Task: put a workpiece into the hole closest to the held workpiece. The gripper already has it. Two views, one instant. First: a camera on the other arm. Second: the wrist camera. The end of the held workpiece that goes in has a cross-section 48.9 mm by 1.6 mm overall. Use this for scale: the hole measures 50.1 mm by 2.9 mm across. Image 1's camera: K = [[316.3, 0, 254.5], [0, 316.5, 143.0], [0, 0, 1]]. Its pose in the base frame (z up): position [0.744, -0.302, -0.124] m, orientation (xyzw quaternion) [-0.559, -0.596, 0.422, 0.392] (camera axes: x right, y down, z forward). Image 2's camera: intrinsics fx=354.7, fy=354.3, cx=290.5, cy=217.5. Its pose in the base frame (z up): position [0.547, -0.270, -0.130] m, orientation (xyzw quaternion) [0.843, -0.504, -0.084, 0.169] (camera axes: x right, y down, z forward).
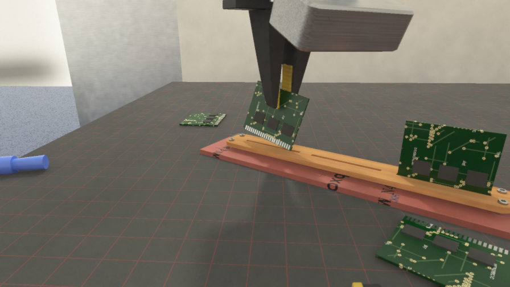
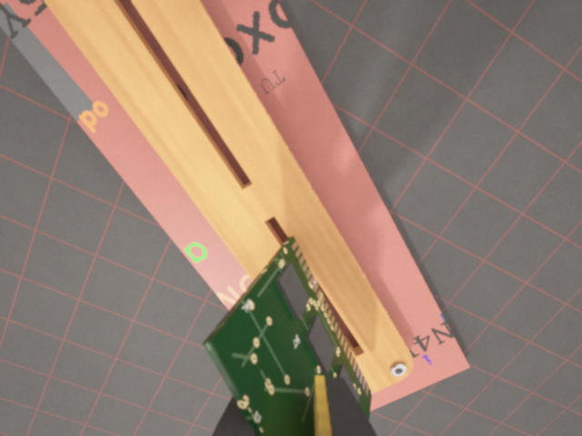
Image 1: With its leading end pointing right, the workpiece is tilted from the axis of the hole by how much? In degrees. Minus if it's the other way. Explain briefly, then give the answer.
Leading end at (265, 139)
30 mm back along its center line: (277, 103)
If it were straight, that would be at (266, 102)
The difference has a component of 11.5 px right
At about 1.28 px/mm, that's 11.5 / 1.28 = 9.0 mm
Its rear end leans asin(9.0 / 30) = 17° that way, so its leading end points left
Answer: -17

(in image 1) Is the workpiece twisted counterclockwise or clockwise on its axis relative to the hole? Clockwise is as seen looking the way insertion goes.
clockwise

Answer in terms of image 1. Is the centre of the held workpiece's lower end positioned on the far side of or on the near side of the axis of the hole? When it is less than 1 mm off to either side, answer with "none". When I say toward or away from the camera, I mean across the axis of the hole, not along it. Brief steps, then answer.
Image 1: leading end at (265, 139), hole at (271, 145)
Image 2: leading end at (332, 318), hole at (318, 292)
Let g be the gap along the axis, d the offset away from image 1's camera, and s the offset to the right in image 1
s ≈ -4.9 mm
In image 1 it looks 5.4 mm out along the axis: 0.94 g + 0.34 d = 5.4
In image 2 it looks 2.2 mm across the axis (right is positive): -0.61 d - 0.79 s = 2.2
Solving: g = 4.8 mm, d = 2.7 mm
Answer: far side

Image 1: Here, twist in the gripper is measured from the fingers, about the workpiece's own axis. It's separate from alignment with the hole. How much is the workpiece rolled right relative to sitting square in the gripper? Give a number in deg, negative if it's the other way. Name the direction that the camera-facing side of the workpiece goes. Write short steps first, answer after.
Across its leading end, its midline runs from (243, 128) to (290, 150)
Square in the fingers, that would run from (253, 129) to (280, 150)
So it's rolled about 26° right
Answer: +26

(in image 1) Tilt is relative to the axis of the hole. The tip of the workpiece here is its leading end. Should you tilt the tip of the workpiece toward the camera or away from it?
away

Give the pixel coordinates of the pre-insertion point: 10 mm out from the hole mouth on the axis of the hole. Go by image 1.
(272, 134)

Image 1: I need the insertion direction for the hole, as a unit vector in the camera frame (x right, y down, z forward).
[0.00, 0.94, 0.34]

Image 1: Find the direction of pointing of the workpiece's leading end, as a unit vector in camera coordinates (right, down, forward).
[-0.30, 0.93, 0.23]

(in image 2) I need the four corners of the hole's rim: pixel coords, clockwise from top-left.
(264, 221), (274, 216), (364, 352), (356, 356)

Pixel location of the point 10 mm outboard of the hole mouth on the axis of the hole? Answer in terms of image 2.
(322, 316)

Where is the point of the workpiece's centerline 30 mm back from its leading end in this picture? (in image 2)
(301, 410)

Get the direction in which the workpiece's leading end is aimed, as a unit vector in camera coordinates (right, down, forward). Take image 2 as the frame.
[0.29, -0.32, 0.90]

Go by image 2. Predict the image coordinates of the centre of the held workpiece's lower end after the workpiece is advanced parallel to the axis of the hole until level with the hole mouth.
(329, 307)

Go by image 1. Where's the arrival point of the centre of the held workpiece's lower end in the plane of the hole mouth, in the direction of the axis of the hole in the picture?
(265, 144)
